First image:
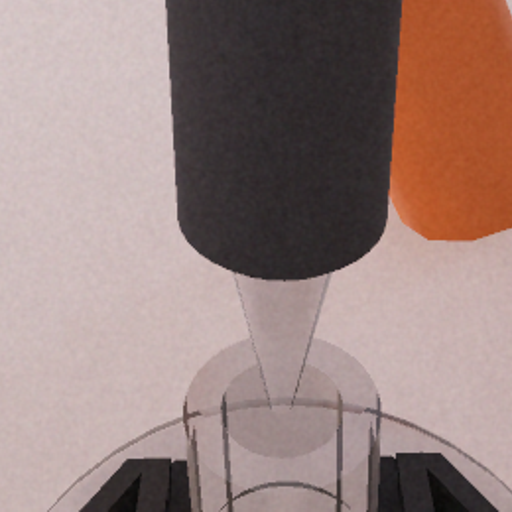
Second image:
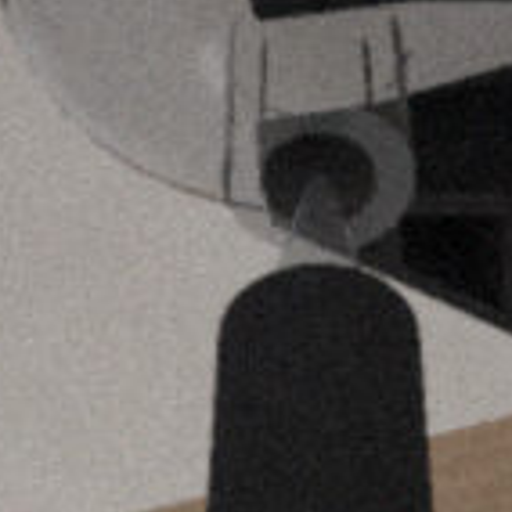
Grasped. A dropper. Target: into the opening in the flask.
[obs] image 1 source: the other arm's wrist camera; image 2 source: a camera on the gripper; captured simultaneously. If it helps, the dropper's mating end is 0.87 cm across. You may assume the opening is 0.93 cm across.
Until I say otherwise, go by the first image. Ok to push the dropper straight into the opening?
Yes. It's lined up and straight, so guide it straight in.
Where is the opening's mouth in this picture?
[282, 406]
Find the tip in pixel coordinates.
[281, 404]
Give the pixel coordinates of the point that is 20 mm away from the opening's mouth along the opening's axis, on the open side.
[276, 192]
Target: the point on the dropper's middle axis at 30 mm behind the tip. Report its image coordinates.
[283, 53]
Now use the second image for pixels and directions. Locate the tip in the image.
[318, 182]
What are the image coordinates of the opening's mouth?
[318, 180]
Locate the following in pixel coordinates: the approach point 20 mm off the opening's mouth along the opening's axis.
[323, 360]
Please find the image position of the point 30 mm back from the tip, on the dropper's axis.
[319, 465]
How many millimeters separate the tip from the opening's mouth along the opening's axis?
0.2 mm
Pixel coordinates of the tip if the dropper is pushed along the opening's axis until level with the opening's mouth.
[318, 181]
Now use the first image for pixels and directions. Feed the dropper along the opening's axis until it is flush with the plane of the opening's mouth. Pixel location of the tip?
[281, 405]
